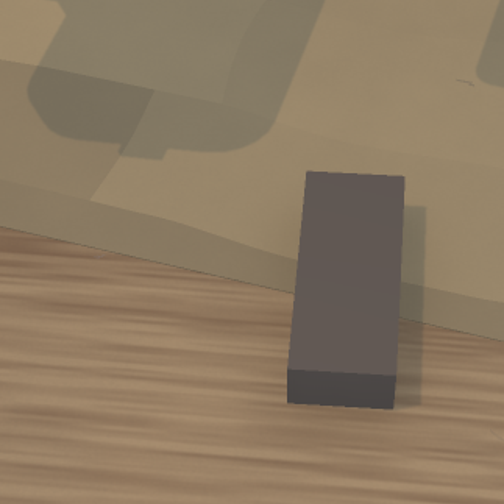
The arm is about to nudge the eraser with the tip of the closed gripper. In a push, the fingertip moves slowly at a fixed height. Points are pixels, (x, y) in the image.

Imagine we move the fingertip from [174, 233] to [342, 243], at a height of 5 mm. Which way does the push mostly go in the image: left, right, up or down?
right

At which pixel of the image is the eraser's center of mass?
[348, 285]

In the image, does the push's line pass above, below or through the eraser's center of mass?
Above it

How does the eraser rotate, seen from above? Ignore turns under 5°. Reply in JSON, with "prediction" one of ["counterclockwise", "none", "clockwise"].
{"prediction": "clockwise"}
